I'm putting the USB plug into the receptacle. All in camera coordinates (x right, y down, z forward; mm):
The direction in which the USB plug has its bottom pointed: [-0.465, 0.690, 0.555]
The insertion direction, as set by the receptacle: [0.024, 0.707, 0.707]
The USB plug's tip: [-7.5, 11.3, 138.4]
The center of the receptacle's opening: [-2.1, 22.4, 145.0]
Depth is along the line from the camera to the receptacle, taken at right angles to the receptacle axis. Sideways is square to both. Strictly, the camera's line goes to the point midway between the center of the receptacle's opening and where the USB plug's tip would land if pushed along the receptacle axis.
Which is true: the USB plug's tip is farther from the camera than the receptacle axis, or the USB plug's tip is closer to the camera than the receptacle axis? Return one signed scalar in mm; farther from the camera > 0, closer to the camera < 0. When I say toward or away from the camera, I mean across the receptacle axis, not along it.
4

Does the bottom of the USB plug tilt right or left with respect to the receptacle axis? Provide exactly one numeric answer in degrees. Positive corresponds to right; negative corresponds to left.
-30

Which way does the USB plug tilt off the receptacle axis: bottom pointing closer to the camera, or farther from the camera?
closer

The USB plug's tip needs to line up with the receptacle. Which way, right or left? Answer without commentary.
right
